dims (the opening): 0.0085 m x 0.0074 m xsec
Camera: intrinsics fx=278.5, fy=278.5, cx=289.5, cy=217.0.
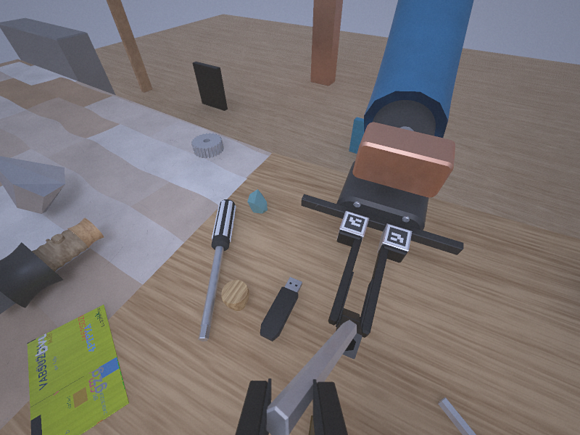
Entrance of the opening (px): [347, 342]

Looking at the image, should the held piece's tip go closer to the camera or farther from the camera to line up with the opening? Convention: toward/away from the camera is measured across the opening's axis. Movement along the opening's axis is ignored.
Farther

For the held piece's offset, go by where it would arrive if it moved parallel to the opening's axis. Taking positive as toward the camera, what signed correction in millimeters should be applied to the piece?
-9 mm
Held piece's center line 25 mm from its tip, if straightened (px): [349, 349]
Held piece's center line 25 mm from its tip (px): [336, 345]
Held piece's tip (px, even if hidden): [350, 327]
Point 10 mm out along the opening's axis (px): [347, 351]

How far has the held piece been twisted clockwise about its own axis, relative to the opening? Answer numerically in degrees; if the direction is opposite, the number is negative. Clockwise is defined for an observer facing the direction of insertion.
-20

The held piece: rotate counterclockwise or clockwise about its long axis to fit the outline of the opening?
Clockwise

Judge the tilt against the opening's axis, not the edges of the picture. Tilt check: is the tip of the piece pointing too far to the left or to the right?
right

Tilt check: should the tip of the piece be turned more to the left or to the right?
left
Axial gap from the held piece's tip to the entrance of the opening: 5 mm
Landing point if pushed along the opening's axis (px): [350, 324]
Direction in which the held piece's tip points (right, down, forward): [0.42, 0.07, 0.91]

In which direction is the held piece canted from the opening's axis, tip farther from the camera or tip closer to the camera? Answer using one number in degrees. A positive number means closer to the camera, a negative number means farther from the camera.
-1

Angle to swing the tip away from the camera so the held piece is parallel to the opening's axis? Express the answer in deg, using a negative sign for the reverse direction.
-1
